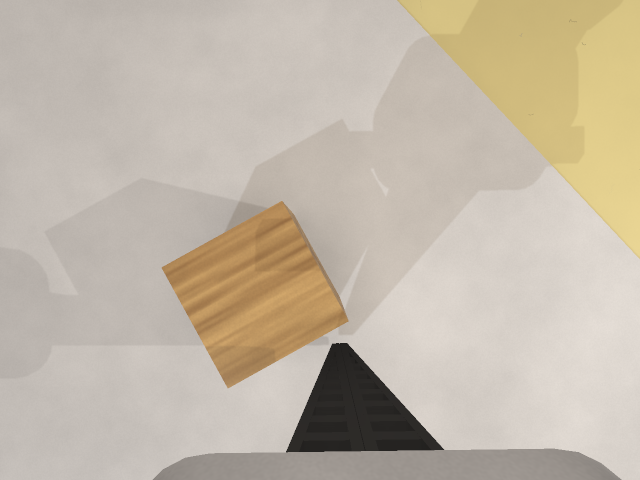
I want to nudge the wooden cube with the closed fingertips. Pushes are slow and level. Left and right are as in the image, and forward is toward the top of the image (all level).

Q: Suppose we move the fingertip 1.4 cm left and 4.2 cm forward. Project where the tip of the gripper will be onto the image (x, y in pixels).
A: (313, 267)

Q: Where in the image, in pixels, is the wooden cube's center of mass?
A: (267, 284)

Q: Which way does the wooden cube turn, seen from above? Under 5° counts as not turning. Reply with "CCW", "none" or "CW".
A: CCW

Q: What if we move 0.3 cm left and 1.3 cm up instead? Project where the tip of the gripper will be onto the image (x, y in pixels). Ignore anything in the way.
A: (336, 357)
